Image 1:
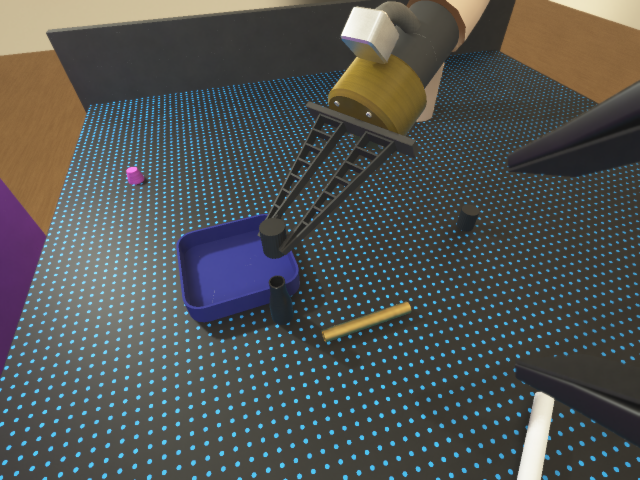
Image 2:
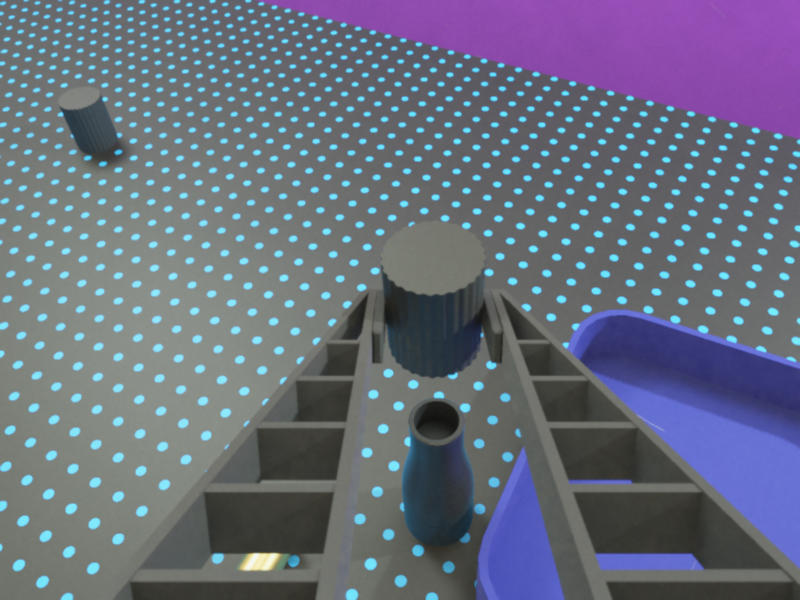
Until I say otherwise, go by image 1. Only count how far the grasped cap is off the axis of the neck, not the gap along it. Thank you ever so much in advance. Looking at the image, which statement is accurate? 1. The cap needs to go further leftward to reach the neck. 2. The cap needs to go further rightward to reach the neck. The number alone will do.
1

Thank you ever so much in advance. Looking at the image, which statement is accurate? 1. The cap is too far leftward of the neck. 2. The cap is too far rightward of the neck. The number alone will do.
2

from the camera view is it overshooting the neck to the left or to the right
to the right

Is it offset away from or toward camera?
Away
